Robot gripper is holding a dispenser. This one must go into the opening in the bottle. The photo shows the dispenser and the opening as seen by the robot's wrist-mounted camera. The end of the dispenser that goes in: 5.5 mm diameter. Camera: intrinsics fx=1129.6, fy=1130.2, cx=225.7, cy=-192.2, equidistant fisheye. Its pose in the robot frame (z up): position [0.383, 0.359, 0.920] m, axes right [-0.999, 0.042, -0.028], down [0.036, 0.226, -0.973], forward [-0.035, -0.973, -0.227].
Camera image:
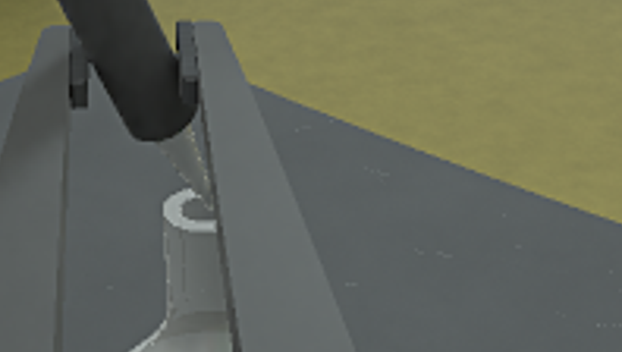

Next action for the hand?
Tilt the dispenser's rear end 20° right and 8° farther from the camera, pivoting on its tip. Shift the dispenser 1.3 mm left and 7.3 mm farther from the camera. Then guide it straight in.

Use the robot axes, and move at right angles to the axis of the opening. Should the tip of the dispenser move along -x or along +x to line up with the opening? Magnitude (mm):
+x, 1.2 mm

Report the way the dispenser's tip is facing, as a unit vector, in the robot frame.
[-0.34, -0.13, -0.93]

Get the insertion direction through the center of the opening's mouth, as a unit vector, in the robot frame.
[0.00, 0.00, -1.00]

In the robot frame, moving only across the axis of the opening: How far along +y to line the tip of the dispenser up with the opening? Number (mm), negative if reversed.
-7.3

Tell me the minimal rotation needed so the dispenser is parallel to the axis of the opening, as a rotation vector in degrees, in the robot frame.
[8, -20, 0]
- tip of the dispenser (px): (212, 208)
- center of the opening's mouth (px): (203, 208)
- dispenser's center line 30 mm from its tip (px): (120, 34)
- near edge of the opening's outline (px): (203, 221)
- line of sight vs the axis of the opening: 57°
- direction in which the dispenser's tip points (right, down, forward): [0.36, 0.86, 0.35]
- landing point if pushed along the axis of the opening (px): (213, 237)
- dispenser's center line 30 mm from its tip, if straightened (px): (204, 2)
